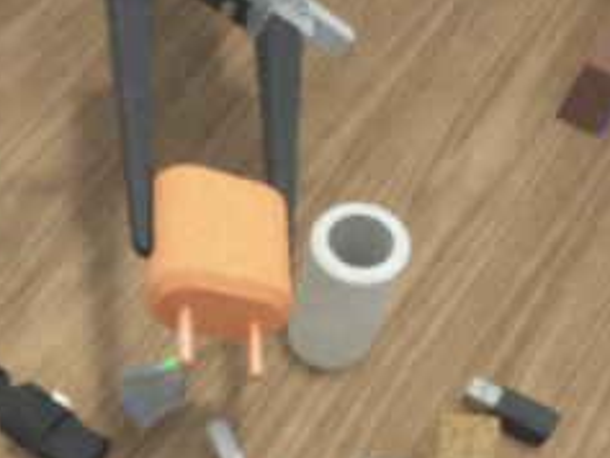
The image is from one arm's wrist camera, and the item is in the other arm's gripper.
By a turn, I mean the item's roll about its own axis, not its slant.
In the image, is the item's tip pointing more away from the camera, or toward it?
toward

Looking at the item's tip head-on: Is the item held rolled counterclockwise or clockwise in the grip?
counterclockwise
